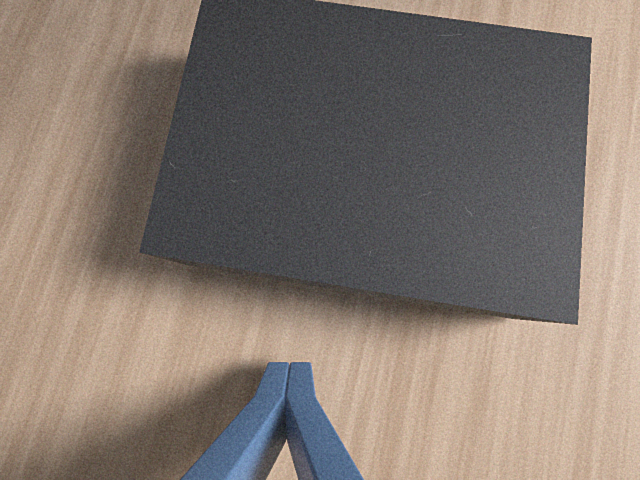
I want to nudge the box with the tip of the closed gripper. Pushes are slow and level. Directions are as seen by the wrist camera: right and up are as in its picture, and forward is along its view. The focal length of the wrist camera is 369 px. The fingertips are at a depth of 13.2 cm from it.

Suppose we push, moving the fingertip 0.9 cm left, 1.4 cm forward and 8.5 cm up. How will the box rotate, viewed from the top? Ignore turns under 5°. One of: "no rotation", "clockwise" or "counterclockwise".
clockwise
